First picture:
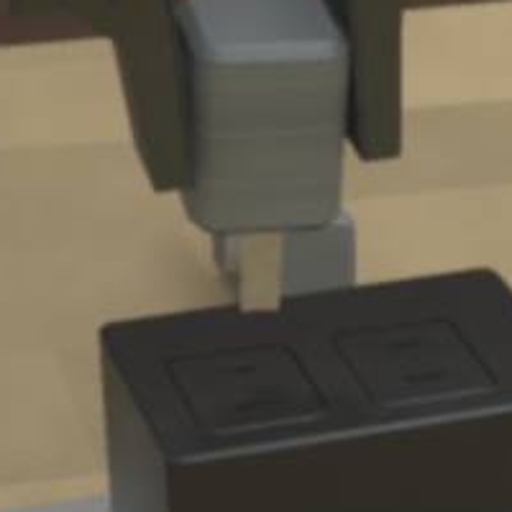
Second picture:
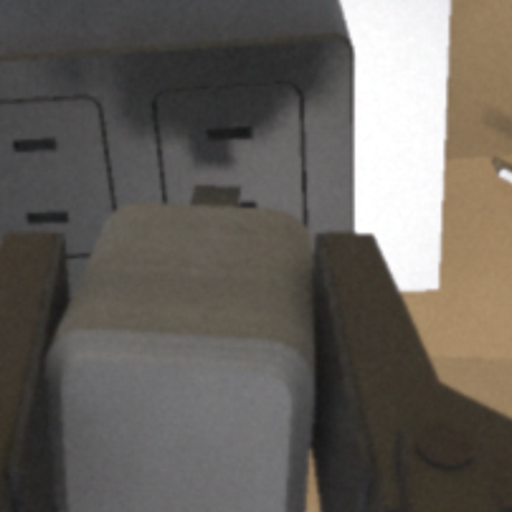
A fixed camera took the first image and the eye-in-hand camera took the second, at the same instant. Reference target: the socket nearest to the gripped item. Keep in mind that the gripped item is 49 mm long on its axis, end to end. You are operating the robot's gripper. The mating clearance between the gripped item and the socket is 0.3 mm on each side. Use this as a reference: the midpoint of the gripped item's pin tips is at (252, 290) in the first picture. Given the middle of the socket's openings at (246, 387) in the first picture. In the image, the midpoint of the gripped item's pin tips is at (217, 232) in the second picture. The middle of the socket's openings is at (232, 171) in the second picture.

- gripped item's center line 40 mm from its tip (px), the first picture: (260, 70)
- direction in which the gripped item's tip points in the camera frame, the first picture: [-0.08, 0.80, 0.60]
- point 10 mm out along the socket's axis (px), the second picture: (231, 201)
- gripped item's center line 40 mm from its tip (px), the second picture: (185, 397)
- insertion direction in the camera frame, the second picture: [0.05, -0.48, 0.88]
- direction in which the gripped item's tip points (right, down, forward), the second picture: [0.11, -0.41, 0.90]
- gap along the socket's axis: 18 mm
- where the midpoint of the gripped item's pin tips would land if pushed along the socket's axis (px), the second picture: (220, 176)
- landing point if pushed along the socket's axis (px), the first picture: (255, 383)
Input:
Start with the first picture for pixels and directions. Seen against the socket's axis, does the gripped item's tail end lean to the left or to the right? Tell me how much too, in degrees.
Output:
right, 4°
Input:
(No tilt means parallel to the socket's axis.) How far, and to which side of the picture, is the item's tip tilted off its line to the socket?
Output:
4° to the left
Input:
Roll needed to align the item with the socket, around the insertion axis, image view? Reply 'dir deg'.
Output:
ccw 5
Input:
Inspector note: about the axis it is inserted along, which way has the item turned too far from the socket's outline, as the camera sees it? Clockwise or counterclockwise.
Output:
clockwise
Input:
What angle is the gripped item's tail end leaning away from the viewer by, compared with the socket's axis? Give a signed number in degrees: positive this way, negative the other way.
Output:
-3
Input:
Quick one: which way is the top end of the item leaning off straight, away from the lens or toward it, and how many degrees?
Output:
Toward the lens, 3°
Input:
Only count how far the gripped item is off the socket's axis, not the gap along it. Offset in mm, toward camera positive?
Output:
-1 mm
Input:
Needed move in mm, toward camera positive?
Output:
1 mm
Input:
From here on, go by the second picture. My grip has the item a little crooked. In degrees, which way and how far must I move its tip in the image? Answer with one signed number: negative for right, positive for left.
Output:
3°
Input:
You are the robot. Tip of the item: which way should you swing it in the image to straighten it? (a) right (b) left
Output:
b
